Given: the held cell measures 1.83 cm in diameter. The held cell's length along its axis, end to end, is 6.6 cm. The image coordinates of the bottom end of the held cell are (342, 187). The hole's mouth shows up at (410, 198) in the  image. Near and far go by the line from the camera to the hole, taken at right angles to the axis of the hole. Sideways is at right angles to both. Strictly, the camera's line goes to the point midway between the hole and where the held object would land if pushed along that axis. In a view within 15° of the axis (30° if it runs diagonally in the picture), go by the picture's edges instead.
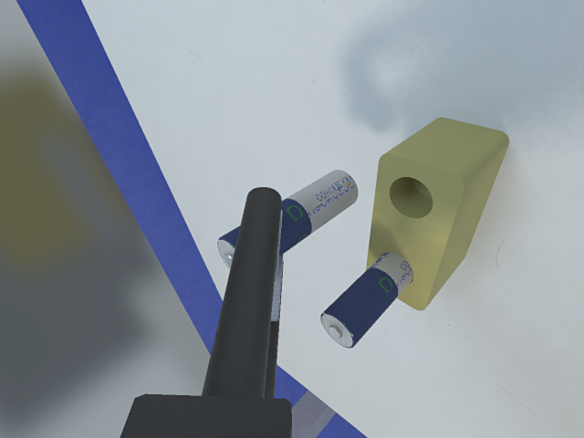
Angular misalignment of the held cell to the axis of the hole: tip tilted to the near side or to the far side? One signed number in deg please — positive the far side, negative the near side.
2

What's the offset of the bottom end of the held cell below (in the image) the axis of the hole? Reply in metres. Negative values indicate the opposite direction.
-0.022

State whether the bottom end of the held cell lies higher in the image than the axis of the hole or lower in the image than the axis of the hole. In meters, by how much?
higher, 0.022 m

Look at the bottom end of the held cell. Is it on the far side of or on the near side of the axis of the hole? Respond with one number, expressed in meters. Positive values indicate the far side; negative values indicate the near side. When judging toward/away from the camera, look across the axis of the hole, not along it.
0.024

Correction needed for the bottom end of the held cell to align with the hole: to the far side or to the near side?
near side

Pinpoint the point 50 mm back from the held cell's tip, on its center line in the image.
(262, 239)

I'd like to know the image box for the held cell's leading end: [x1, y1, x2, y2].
[327, 169, 358, 204]

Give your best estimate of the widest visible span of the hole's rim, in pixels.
47 px

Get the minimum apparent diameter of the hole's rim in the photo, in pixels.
37 px

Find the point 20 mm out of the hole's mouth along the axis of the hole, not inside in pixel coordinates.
(382, 221)

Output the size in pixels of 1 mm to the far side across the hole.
2.0

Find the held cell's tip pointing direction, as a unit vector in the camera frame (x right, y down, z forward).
[0.70, -0.46, 0.54]

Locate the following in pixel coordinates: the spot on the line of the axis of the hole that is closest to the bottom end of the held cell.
(405, 202)

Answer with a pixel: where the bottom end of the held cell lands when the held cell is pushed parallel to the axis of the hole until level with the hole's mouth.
(347, 184)

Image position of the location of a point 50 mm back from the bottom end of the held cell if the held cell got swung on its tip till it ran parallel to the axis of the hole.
(263, 242)
